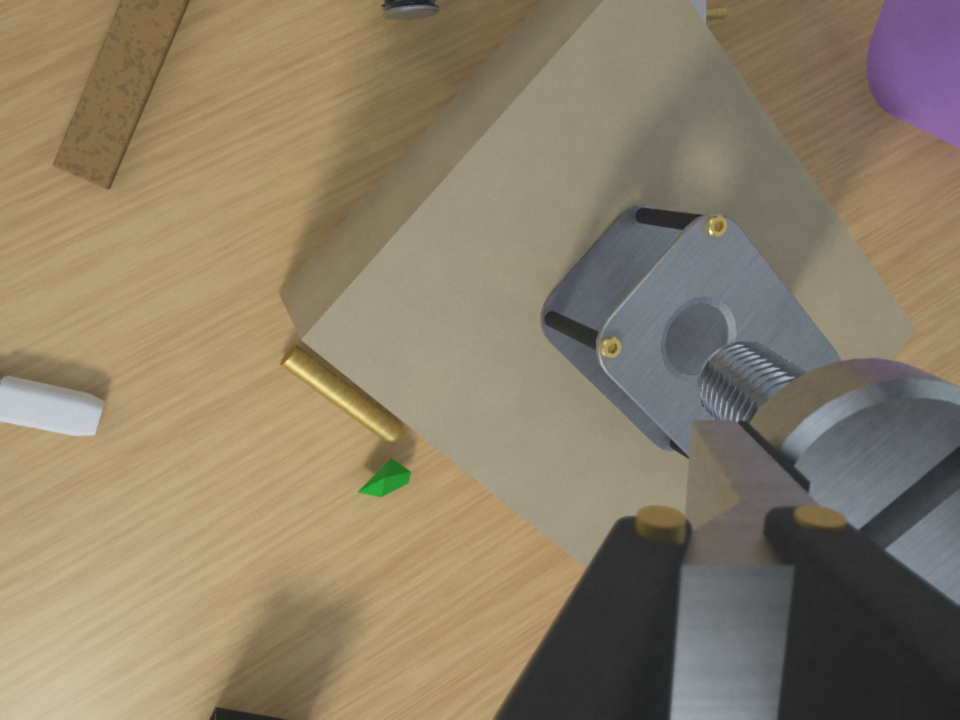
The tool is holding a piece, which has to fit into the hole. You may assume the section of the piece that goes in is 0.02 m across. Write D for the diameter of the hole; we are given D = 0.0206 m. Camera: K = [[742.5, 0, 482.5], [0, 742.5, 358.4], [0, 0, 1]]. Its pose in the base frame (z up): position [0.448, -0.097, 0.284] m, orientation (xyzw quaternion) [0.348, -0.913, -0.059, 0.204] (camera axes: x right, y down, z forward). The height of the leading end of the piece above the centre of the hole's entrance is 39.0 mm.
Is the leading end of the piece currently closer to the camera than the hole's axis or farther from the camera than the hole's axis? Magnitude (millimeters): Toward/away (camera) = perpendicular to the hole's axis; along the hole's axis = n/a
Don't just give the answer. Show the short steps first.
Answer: Leading end at [739, 382], hole at [699, 340]
Gap along the axis ≈ 39.0 mm
Pushed straight in, it lands at [646, 342]
Its miss has a component of 47.9 px closer to the camera
Scale that way ≈ 3.01 px/mm
Offset = 47.9 / 3.01 = 15.9 mm
Answer: 15.9 mm closer
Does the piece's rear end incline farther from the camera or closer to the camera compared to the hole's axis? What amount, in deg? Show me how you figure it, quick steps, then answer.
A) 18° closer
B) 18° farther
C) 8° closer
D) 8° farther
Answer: Leading end at [739, 382]
50 mm back along its center line: [845, 470]
If it were straight, that would be at [939, 468]
The difference has a component of 67.5 px closer to the camera
At about 4.33 px/mm, that's 67.5 / 4.33 = 15.6 mm
Its rear end leans asin(15.6 / 50) = 18° that way, so its leading end points farther from the camera
Answer: A
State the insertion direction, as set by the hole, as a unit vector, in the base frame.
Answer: [0.00, 0.00, -1.00]
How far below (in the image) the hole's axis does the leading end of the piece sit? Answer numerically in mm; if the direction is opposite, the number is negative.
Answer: +6.0
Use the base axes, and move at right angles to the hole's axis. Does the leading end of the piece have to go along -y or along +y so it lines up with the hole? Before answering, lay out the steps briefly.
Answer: Move down in the image ≈ -6.0 mm, along [-0.36, 0.93, 0.00]
Move farther from the camera ≈ 15.9 mm, along [-0.93, -0.36, 0.00]
y: -6.0 × 0.93 + 15.9 × -0.36 = -11.3 mm
Answer: -y
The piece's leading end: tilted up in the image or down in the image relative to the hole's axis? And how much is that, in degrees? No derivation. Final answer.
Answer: 7° up
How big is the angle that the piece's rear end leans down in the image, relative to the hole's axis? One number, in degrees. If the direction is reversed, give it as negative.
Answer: +7
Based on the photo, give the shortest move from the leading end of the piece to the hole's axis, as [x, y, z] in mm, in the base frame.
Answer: [-12.7, -11.4, 0.0]
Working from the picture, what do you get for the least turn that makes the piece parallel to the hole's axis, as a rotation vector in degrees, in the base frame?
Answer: [13, -15, 0]
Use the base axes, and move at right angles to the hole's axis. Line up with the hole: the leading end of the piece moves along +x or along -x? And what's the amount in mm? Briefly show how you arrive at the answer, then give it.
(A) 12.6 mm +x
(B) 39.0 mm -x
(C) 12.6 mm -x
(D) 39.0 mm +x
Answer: Move down in the image ≈ -6.0 mm, along [-0.36, 0.93, 0.00]
Move farther from the camera ≈ 15.9 mm, along [-0.93, -0.36, 0.00]
x: -6.0 × -0.36 + 15.9 × -0.93 = -12.6 mm
Answer: C
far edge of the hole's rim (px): [726, 351]
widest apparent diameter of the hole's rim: 75 px
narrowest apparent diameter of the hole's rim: 60 px
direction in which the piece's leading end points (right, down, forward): [0.00, -0.25, 0.97]
